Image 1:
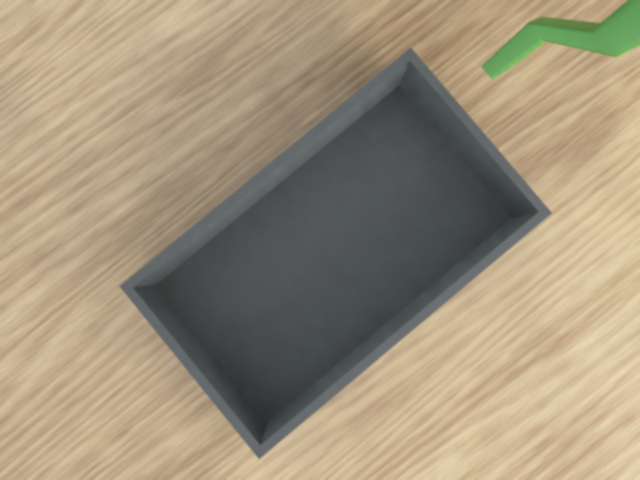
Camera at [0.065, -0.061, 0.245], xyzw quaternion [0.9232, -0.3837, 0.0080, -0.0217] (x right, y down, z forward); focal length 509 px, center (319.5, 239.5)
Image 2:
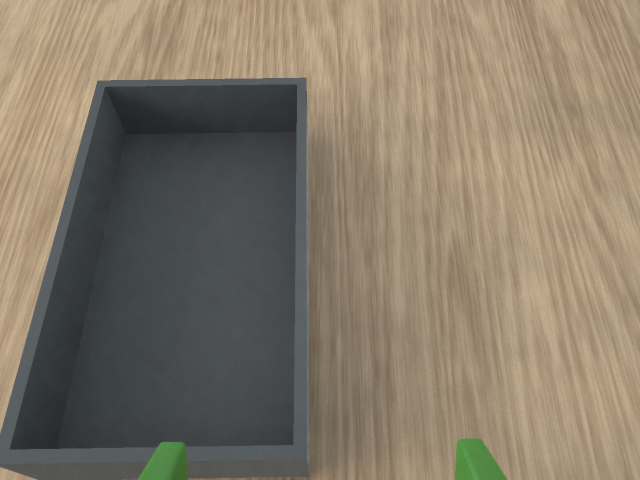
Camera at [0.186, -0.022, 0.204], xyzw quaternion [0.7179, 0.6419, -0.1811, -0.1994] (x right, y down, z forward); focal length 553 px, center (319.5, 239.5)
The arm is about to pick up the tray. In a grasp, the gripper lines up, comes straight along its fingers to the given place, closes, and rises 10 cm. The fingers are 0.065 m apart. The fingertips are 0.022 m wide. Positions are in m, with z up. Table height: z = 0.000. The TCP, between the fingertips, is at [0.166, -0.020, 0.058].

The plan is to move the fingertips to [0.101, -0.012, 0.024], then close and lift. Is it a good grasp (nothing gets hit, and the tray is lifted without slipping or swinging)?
Yes.

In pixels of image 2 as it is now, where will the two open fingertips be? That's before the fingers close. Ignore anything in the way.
[231, 297] and [412, 295]
